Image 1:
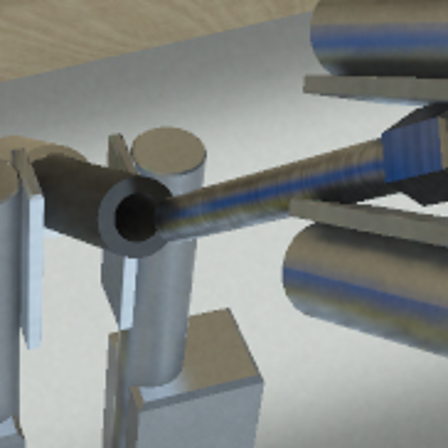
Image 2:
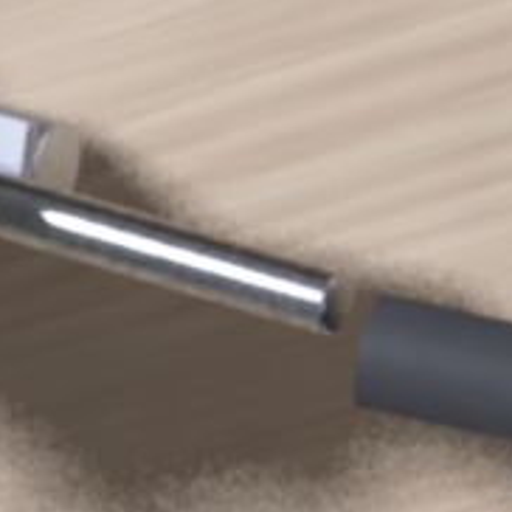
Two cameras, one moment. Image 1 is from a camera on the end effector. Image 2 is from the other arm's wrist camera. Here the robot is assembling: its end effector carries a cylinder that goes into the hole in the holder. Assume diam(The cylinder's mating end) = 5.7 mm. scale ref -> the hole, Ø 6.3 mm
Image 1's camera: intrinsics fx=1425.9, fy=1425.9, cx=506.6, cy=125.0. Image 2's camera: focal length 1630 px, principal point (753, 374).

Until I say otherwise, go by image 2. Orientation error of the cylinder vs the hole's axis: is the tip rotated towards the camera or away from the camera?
Towards
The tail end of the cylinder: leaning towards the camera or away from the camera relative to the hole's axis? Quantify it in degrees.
Away, 12°
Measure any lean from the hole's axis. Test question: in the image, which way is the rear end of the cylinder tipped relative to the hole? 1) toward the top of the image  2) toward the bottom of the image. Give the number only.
1
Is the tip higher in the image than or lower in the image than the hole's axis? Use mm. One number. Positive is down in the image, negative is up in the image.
-3.2
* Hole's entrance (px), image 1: (138, 217)
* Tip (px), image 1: (174, 219)
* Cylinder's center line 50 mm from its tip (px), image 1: (395, 163)
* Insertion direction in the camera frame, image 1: [-0.59, -0.06, 0.80]
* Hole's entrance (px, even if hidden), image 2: (371, 349)
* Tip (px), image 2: (338, 304)
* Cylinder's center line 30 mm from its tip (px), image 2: (43, 216)
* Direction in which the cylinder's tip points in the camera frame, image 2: [0.94, 0.27, -0.19]
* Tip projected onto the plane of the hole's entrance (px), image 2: (378, 313)
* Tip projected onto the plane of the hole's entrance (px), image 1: (162, 216)
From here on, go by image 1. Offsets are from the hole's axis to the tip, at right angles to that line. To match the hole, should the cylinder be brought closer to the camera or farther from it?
Closer
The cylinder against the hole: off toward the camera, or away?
away
